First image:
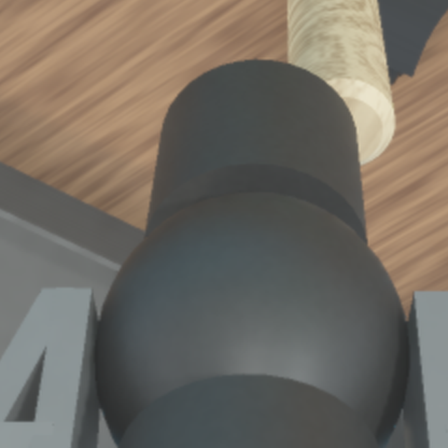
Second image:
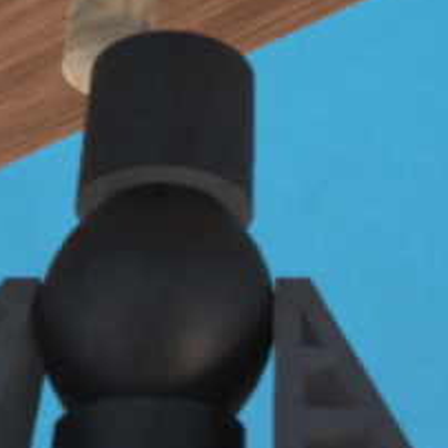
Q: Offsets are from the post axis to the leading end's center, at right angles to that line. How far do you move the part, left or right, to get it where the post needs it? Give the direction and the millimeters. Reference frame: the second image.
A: 8.3 mm left

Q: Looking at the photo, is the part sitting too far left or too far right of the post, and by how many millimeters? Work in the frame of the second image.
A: Too far right, 8.3 mm

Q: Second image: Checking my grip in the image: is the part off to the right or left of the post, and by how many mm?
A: Right, 8.3 mm

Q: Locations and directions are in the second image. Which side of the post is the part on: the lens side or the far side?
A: the lens side

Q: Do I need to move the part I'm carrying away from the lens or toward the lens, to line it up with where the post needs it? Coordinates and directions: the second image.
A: I need to move it away from the lens.
